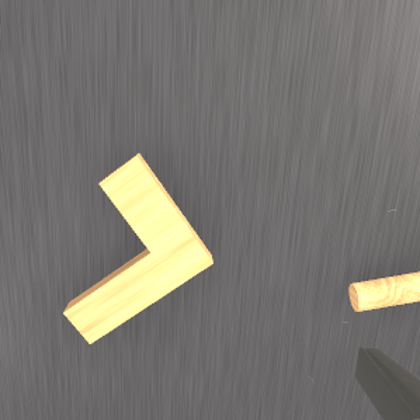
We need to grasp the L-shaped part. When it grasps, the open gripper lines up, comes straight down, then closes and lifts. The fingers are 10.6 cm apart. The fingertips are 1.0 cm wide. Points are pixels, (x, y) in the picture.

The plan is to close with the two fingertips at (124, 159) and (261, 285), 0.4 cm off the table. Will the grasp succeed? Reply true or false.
false
